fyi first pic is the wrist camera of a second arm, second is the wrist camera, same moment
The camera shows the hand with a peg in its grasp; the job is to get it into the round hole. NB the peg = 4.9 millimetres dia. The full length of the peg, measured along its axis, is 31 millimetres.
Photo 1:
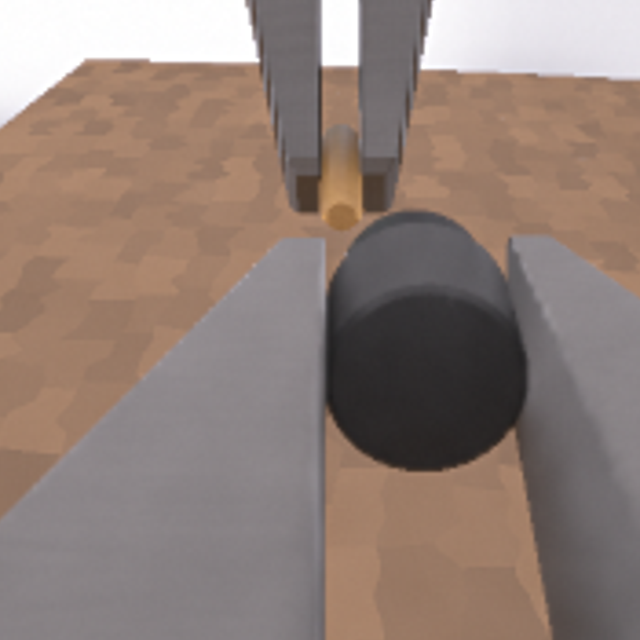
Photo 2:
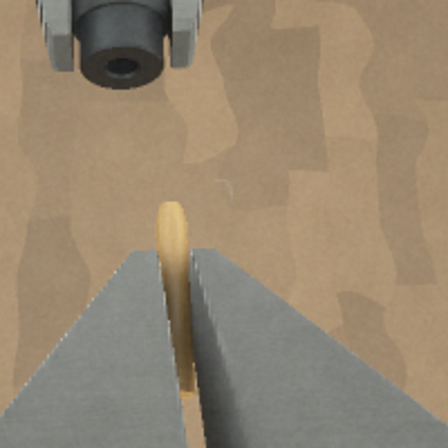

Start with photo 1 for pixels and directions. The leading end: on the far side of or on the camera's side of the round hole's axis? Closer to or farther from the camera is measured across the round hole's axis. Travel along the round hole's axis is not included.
Far side
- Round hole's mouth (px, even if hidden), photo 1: (413, 277)
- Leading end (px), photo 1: (341, 217)
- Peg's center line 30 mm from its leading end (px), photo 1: (340, 144)
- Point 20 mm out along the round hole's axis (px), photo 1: (405, 213)
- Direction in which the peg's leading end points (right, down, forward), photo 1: [0.00, 0.35, -0.93]
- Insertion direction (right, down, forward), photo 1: [0.00, 0.35, -0.93]
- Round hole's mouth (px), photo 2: (122, 68)
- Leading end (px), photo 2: (170, 205)
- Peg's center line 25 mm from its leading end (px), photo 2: (177, 357)
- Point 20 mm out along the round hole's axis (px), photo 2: (125, 174)
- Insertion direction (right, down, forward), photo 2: [-0.03, -0.94, 0.35]
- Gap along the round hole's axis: 24.8 mm
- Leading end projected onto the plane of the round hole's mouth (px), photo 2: (163, 73)
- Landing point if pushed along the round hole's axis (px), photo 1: (342, 297)
